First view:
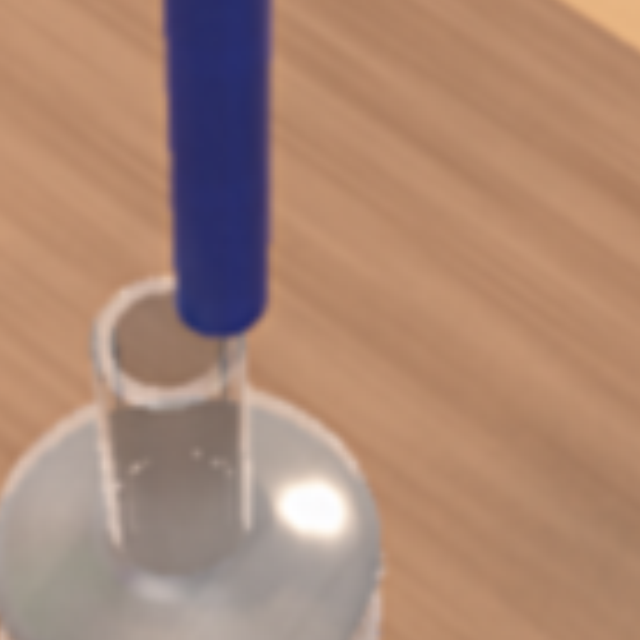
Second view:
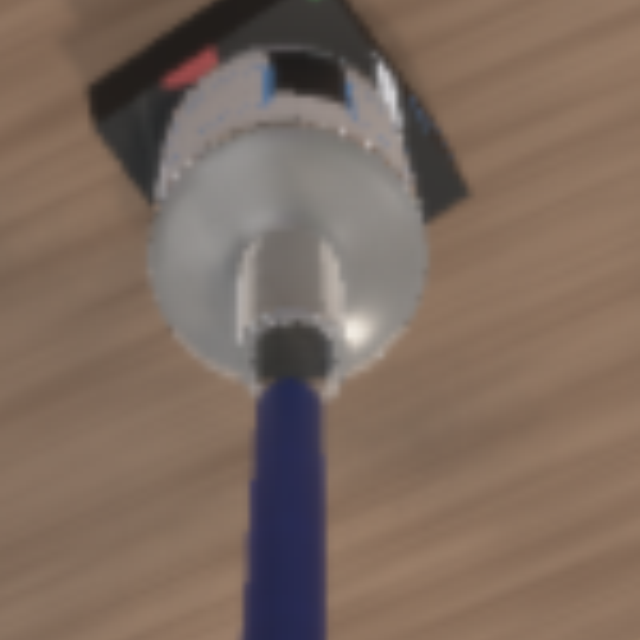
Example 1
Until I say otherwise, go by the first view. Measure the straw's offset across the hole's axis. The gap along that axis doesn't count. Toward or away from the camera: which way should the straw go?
Toward the camera
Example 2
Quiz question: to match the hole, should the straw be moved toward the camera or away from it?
Toward it
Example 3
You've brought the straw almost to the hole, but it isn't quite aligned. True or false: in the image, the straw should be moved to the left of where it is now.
True
